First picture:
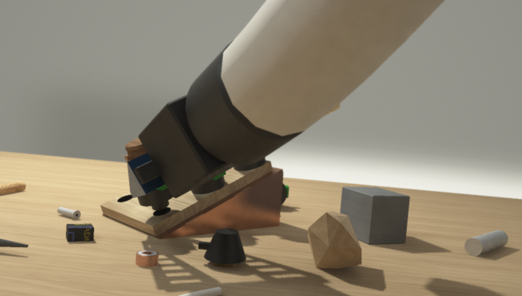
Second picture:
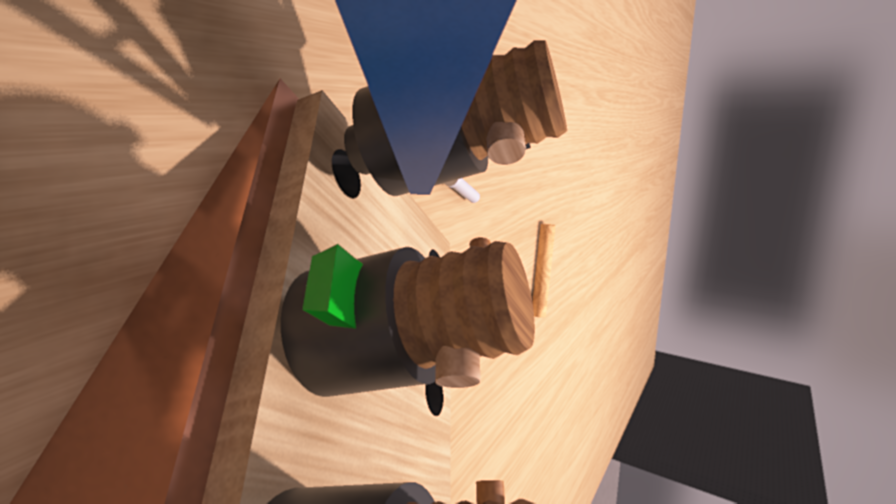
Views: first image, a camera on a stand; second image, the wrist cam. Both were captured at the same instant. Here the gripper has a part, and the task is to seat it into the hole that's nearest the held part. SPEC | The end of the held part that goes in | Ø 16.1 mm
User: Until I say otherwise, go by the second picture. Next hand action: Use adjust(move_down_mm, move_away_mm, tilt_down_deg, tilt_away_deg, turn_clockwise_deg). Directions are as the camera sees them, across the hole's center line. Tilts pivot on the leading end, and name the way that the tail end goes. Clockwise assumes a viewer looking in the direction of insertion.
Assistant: adjust(5.9, 2.2, -1, -1, 0)
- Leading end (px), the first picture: (160, 206)
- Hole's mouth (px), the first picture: (161, 211)
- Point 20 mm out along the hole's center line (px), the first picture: (155, 192)
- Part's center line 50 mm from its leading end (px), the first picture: (144, 155)
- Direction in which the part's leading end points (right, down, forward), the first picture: [0.24, 0.92, 0.31]
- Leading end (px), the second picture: (357, 150)
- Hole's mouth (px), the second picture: (347, 174)
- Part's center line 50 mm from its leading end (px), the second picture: (508, 102)
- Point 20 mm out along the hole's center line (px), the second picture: (400, 157)
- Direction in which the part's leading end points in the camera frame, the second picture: [-0.92, 0.21, 0.33]
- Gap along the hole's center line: 8 mm
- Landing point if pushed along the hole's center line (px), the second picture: (337, 157)
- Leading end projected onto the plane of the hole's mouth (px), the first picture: (163, 213)
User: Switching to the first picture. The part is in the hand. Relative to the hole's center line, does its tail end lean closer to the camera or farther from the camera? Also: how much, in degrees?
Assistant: Farther, 1.0°
